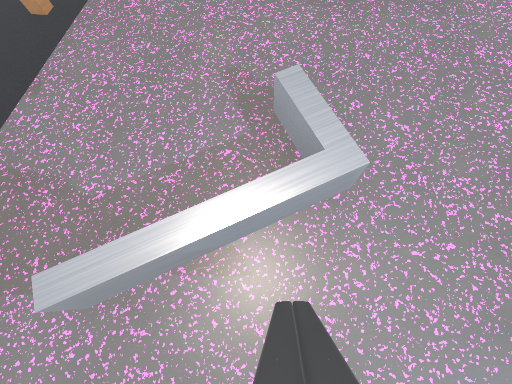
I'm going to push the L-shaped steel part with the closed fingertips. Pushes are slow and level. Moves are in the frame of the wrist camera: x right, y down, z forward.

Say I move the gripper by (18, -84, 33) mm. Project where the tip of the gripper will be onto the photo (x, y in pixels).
(315, 131)

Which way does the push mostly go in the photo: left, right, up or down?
up

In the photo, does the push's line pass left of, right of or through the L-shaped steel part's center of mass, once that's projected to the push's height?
Right of it

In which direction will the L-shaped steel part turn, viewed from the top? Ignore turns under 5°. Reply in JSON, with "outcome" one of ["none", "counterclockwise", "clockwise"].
{"outcome": "counterclockwise"}

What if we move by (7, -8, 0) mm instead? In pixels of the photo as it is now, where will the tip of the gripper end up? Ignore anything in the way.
(309, 291)

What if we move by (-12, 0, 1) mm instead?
(263, 308)

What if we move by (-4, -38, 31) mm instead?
(277, 214)

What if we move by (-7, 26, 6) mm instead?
(274, 360)
